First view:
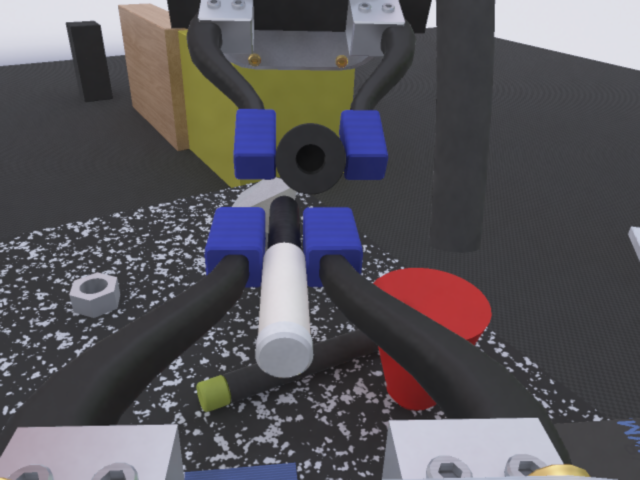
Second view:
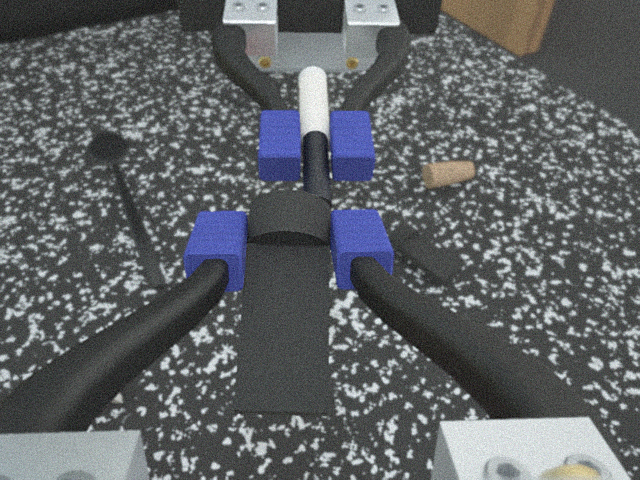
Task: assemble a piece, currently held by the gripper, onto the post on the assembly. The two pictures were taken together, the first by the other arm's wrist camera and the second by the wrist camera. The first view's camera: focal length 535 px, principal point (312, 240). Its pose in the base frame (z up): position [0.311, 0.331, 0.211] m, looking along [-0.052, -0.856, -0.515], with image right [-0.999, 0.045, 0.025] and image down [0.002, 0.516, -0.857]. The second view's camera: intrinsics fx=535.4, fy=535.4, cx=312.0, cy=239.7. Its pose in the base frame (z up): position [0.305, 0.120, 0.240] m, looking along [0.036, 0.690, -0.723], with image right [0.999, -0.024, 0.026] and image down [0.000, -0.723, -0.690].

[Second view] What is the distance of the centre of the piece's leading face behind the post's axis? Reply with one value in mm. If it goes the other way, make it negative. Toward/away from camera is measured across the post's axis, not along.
-9.4
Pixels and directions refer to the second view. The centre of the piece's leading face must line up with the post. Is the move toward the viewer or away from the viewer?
away
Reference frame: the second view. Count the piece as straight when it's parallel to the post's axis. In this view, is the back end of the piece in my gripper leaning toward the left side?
Yes
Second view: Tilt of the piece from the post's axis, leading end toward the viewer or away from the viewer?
toward
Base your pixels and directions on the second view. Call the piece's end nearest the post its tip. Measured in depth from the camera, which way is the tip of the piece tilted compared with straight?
Toward the camera
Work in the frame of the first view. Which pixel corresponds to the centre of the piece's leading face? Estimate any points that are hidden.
(310, 159)
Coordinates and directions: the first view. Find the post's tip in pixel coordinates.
(284, 209)
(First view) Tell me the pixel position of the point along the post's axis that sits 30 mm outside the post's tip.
(284, 167)
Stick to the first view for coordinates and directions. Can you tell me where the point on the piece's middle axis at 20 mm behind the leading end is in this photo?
(309, 154)
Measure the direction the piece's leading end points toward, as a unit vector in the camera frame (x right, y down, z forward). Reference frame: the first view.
[0.01, 0.22, -0.98]
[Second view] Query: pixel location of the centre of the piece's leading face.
(290, 209)
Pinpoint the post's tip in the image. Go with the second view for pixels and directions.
(317, 206)
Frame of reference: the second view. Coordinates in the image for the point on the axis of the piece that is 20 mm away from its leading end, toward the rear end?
(286, 296)
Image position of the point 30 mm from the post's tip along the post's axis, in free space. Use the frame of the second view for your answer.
(321, 311)
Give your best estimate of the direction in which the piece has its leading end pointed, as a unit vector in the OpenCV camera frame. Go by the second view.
[0.02, -0.90, 0.43]
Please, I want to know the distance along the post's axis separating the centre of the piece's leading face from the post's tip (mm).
9.7
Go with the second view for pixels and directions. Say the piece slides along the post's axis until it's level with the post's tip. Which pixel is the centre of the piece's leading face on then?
(290, 179)
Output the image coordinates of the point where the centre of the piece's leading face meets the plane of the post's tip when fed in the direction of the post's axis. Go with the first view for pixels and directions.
(312, 172)
